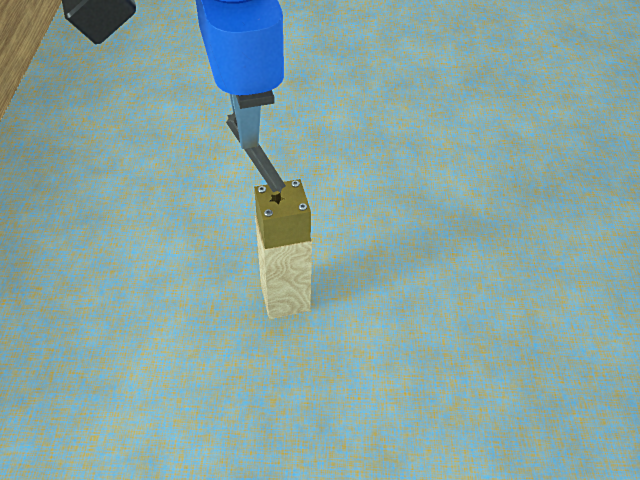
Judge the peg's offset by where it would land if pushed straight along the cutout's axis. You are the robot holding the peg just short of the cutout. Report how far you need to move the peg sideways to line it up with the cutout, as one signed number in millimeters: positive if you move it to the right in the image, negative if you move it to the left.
-2 mm
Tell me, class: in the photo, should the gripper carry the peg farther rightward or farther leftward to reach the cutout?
It should carry it farther leftward.
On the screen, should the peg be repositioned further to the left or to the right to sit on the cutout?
It should be repositioned further to the left.
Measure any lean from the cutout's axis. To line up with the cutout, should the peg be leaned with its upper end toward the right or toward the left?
Its upper end should be leaned toward the right.
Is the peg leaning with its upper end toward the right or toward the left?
Its upper end is leaning toward the left.
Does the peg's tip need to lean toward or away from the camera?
It needs to lean toward the camera.
